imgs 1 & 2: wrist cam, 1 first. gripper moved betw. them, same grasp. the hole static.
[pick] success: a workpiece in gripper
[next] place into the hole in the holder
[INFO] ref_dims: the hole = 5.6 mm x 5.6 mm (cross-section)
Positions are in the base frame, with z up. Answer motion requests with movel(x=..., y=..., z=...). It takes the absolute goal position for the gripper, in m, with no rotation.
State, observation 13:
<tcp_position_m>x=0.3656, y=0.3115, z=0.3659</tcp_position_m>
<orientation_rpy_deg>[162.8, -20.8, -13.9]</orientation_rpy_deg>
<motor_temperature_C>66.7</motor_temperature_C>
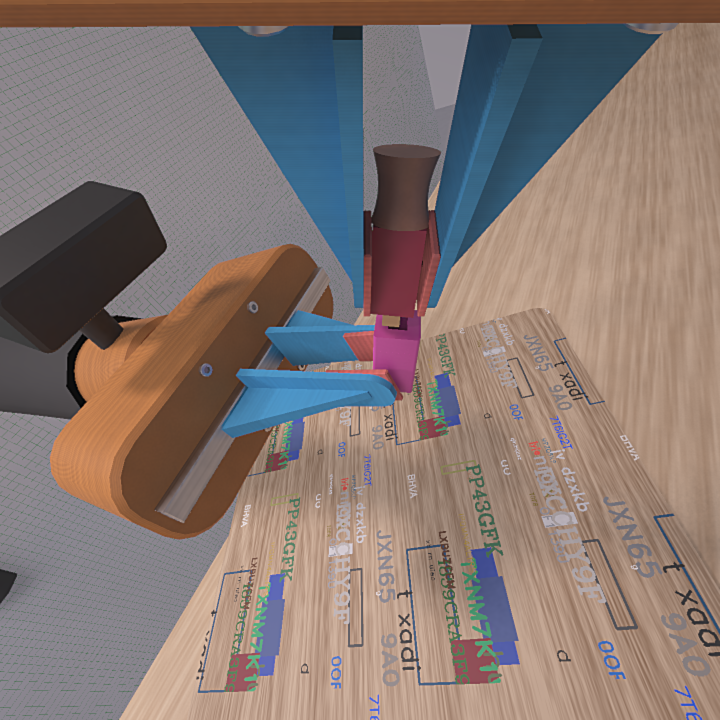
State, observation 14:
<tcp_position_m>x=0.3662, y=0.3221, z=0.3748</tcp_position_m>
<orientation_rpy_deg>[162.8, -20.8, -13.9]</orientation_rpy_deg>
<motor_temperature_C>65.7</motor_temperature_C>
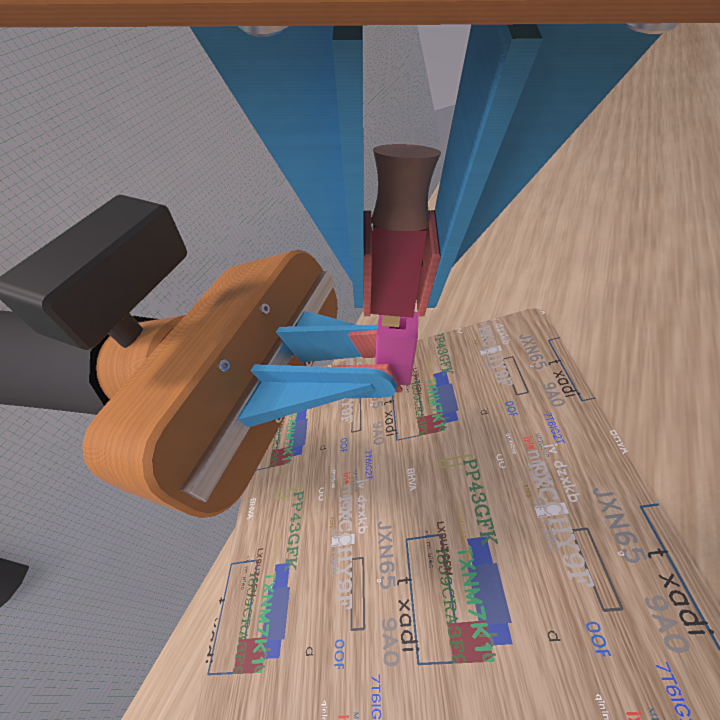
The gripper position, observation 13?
x=0.3656, y=0.3115, z=0.3659
